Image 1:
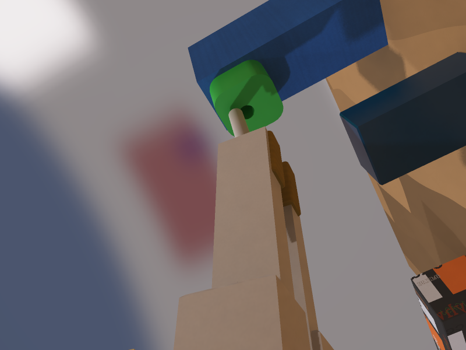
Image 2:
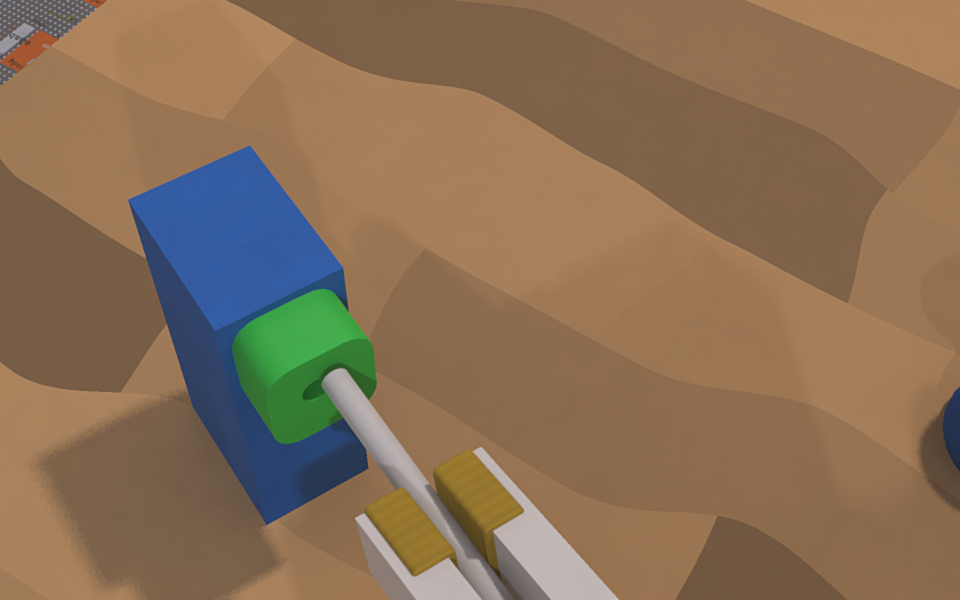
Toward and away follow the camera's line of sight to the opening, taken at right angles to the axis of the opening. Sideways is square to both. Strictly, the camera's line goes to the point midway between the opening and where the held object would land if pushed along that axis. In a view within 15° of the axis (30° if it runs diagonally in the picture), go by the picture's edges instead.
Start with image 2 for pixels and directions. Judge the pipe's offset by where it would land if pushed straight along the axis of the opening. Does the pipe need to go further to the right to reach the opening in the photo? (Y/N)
N
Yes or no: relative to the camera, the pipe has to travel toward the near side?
No
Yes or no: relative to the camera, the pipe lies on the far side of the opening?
No
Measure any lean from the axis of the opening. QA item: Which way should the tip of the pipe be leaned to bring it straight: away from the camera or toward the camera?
The tip should be leaned 2° toward the camera.
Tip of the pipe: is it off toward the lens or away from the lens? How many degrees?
Away from the lens, 2°
